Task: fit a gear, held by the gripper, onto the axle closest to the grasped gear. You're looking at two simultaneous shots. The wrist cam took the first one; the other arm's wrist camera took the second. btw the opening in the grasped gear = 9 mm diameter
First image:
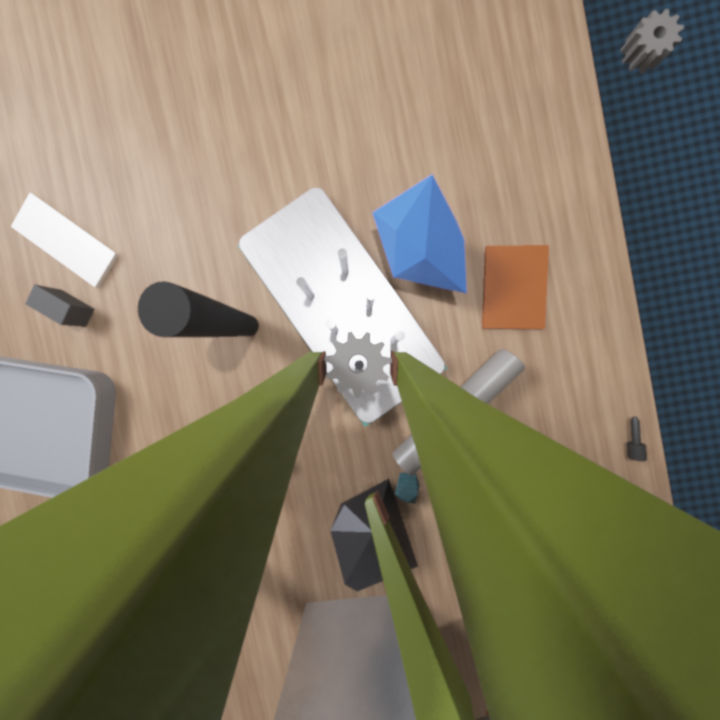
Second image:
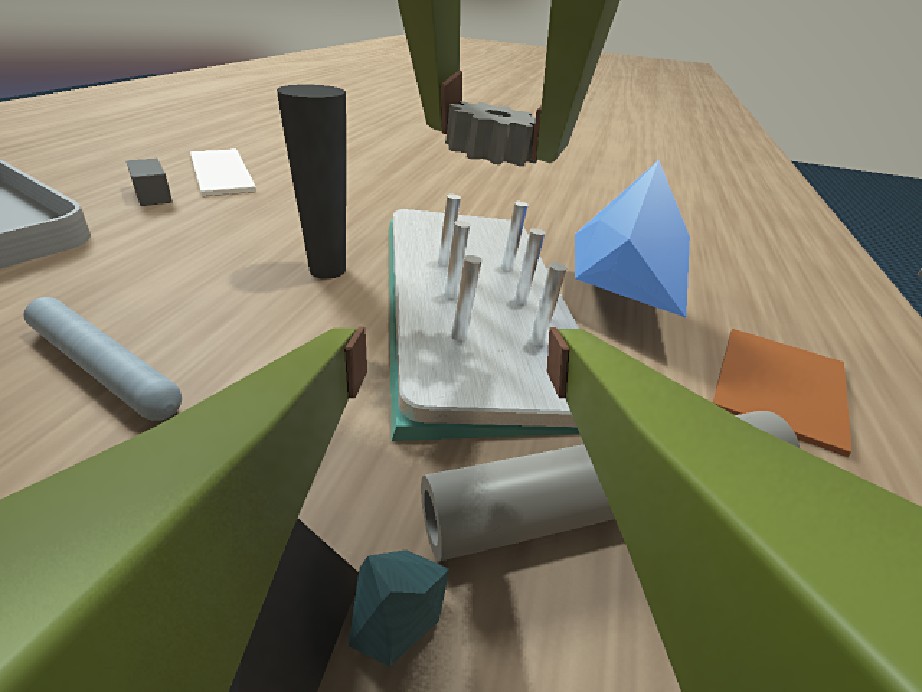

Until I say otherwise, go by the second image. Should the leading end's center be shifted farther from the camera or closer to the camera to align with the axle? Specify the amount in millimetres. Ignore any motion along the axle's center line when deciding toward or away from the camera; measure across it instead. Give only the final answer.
Closer, 0.8 mm
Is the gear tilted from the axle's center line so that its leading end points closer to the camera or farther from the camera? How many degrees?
0°
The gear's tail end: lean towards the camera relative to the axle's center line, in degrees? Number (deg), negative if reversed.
0
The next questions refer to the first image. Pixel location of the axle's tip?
[359, 364]
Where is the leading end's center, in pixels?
[358, 364]
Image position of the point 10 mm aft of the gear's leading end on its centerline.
[358, 363]
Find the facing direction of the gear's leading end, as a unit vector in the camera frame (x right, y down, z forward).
[0.00, 0.02, 1.00]
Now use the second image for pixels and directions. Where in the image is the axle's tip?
[473, 259]
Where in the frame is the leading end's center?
[491, 151]
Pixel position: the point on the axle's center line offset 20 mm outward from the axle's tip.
[482, 209]
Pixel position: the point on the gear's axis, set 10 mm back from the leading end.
[497, 120]
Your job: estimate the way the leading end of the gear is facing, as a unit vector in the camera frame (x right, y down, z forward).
[-0.15, 0.82, 0.56]
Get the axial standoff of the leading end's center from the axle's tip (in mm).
40.3 mm
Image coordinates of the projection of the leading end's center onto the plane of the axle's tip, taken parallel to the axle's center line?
[472, 258]
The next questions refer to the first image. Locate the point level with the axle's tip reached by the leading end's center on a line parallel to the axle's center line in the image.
[358, 363]
